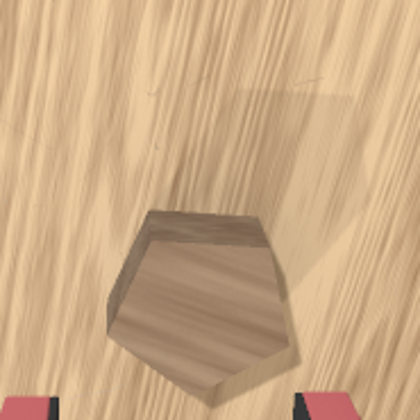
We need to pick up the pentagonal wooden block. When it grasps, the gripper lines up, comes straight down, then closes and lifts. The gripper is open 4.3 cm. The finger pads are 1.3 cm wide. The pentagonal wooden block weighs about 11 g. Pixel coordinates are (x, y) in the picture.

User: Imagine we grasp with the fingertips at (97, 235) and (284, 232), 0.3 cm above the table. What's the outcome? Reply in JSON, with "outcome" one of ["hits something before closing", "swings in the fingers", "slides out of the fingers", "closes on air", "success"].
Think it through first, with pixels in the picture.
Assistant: Way in: clear.
The fingers overlap it by 1.3 cm from their tips.
Width at the pads: 3.1 cm
Once gripped, the pads press on it about 20° from head-on.
Weight: about 11 g
Center of mass: (198, 296), 1.4 cm horizontally from the middle of where it's gripped
The pads can hold that.
Answer: {"outcome": "success"}
